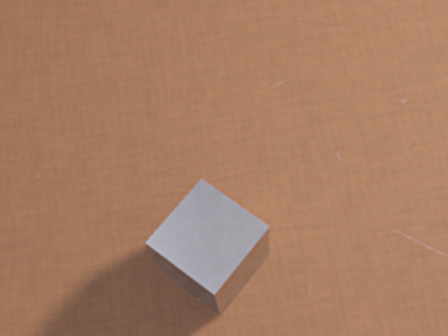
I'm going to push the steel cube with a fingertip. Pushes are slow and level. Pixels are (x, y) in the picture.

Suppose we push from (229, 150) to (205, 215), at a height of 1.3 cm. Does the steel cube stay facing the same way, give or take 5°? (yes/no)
no
